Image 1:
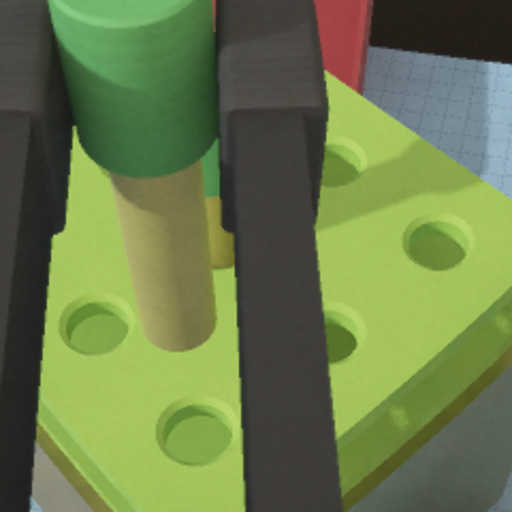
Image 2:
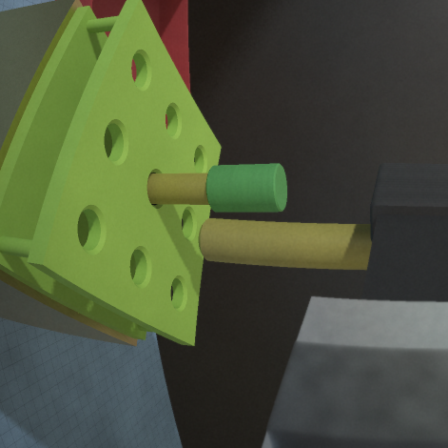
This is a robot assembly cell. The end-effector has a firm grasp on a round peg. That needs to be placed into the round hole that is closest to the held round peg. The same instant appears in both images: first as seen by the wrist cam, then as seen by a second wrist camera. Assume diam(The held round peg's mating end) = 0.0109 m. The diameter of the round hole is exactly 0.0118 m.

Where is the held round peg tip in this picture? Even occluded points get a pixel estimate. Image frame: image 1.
[179, 322]
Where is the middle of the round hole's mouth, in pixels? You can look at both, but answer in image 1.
[197, 430]
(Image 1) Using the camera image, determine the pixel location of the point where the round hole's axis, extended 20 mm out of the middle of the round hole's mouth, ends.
[186, 375]
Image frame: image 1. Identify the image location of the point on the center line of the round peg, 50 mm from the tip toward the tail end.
[145, 103]
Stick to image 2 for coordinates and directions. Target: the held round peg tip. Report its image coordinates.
[206, 239]
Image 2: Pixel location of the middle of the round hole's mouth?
[92, 229]
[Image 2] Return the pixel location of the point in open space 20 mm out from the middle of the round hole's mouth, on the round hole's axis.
[149, 233]
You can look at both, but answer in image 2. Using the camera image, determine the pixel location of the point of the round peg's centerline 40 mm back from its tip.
[361, 246]
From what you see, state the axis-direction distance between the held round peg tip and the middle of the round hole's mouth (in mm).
37 mm
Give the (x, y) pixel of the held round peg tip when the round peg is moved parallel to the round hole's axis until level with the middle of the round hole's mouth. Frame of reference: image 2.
[91, 233]
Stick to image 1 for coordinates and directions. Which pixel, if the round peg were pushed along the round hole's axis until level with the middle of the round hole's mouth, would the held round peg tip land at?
[201, 433]
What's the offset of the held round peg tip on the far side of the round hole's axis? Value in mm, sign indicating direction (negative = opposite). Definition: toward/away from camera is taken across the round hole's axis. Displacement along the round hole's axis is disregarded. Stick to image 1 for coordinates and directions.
-1
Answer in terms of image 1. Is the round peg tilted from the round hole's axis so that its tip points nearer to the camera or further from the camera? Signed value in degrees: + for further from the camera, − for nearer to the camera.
4.0
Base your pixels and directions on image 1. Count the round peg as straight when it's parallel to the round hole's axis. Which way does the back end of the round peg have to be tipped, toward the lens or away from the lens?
Away from the lens
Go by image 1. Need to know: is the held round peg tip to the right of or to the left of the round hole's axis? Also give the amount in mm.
0 mm
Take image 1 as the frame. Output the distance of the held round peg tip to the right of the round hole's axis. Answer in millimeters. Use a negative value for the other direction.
0
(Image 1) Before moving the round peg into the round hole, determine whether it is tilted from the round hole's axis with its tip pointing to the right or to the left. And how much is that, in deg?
left, 0.8°
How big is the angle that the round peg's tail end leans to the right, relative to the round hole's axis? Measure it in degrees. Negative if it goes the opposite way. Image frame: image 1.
0.8
